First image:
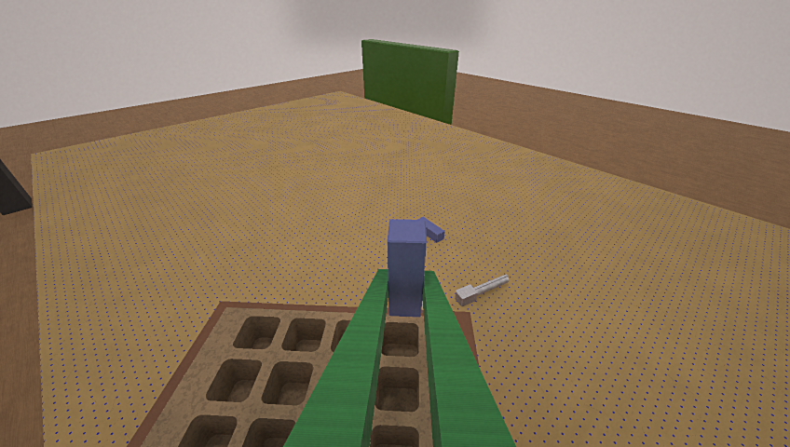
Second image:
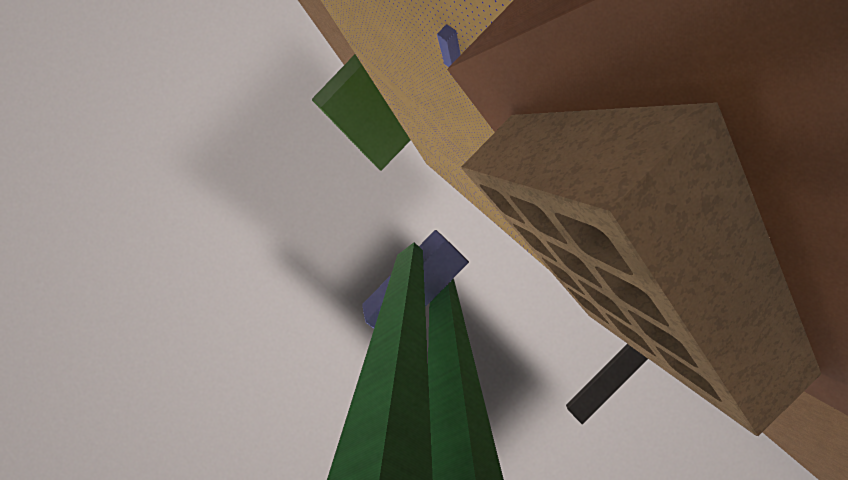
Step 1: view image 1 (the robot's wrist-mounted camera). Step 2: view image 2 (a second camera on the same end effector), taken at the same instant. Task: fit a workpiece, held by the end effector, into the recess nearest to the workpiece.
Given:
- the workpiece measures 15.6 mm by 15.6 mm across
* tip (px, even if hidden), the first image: (405, 304)
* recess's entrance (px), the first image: (400, 338)
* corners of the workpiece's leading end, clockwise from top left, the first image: (391, 292), (419, 293), (420, 316), (389, 315)
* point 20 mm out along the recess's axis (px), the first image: (400, 315)
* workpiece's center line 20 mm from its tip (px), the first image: (405, 275)
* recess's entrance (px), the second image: (501, 203)
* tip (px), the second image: (452, 245)
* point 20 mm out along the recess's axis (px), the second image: (468, 236)
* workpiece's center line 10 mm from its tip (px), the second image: (435, 261)
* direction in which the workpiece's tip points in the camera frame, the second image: [0.70, -0.72, -0.02]
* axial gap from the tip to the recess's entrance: 27.4 mm
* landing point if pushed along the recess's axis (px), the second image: (497, 199)
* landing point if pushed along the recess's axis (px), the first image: (404, 336)
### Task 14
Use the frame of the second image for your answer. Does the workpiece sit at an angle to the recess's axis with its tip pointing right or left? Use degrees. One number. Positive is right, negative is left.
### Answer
0.0
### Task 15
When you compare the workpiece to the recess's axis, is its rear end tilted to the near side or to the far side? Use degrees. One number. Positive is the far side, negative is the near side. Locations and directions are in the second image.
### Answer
0.0
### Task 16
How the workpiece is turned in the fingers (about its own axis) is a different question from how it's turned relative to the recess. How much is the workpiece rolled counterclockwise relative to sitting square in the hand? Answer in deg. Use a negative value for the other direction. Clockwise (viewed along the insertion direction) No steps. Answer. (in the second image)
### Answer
0.0
